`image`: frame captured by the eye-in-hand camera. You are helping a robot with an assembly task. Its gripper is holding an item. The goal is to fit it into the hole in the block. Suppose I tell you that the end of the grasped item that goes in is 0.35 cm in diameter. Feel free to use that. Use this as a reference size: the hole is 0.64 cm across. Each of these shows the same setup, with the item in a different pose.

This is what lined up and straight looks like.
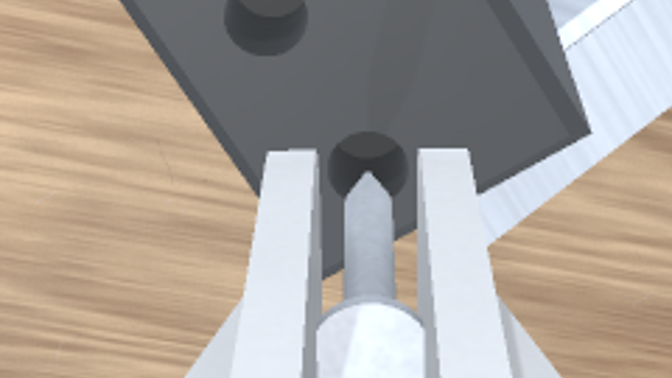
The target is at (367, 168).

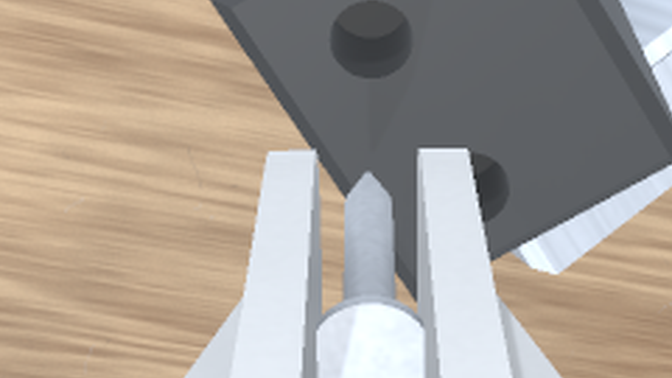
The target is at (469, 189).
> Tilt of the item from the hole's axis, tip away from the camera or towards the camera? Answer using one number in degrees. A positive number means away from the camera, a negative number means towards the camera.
0
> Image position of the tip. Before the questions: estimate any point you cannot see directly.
(367, 174)
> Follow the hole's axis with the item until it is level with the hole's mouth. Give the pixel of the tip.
(367, 167)
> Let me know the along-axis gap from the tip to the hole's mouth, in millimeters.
1 mm

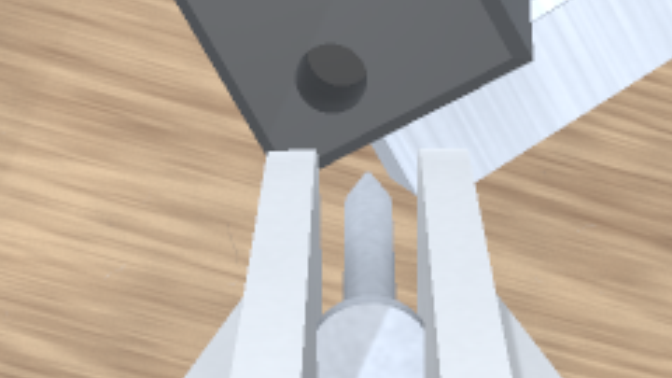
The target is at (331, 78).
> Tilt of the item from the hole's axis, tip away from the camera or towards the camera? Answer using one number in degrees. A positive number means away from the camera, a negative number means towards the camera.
-5
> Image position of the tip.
(367, 174)
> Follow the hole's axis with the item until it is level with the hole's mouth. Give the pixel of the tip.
(384, 109)
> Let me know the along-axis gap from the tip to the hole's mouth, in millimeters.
17 mm

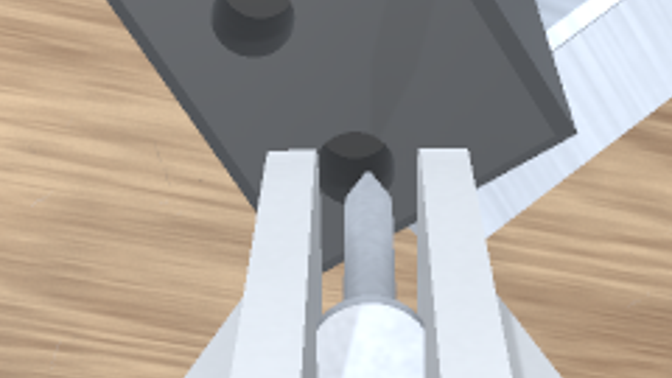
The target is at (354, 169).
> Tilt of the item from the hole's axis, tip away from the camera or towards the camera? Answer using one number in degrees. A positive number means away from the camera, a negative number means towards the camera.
0
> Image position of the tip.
(368, 174)
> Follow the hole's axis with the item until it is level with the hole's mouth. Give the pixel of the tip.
(368, 165)
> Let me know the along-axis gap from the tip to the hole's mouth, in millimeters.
2 mm

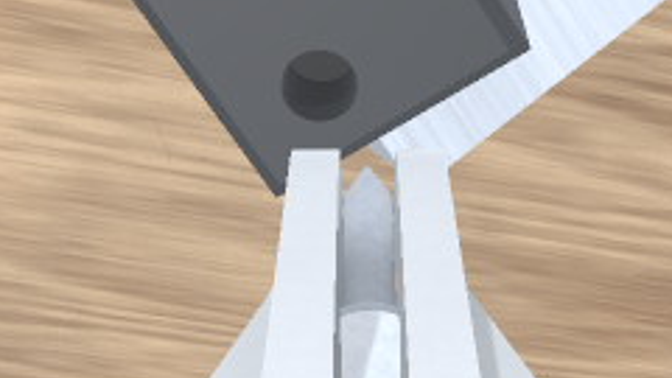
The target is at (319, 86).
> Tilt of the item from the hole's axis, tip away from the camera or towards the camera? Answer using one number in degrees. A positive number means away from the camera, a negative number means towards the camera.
-2
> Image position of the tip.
(367, 169)
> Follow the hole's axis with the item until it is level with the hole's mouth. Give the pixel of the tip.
(366, 118)
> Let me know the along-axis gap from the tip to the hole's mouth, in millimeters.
10 mm

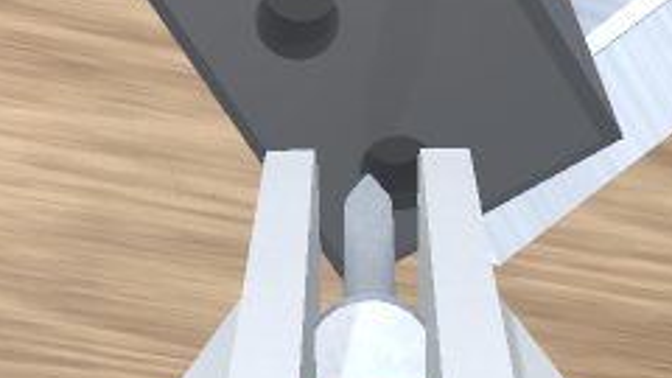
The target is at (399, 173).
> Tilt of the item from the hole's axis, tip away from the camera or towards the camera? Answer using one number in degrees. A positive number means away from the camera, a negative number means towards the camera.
0
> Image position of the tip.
(368, 176)
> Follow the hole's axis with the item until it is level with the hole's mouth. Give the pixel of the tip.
(368, 174)
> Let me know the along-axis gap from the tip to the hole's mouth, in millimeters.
0 mm

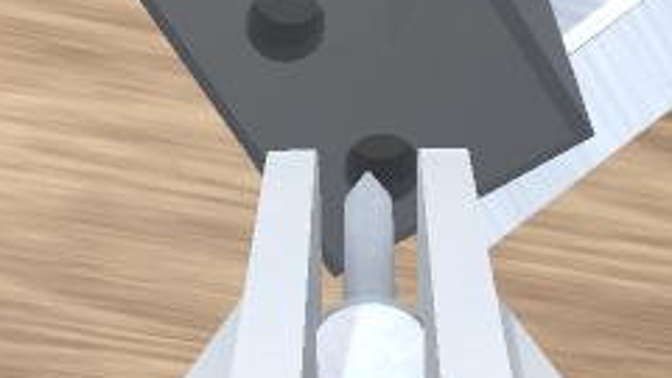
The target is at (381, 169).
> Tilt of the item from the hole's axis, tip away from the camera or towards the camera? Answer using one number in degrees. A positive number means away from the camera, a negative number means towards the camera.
0
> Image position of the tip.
(367, 174)
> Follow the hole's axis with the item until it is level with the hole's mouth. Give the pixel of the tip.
(367, 138)
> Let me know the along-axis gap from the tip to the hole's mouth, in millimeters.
7 mm

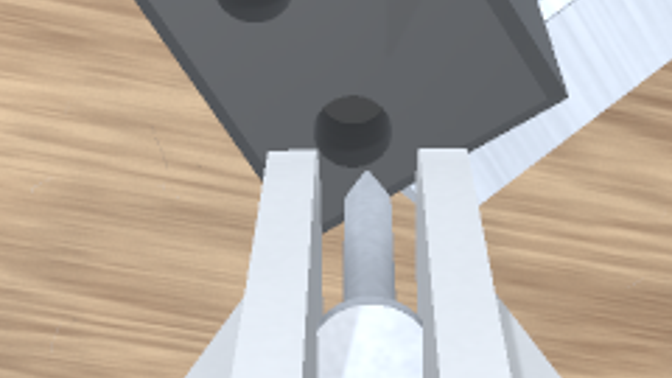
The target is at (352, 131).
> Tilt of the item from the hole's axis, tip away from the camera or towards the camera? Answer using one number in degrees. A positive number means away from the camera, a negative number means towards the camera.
0
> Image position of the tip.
(367, 174)
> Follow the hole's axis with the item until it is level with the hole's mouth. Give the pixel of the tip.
(366, 141)
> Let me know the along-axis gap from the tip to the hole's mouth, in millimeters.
6 mm
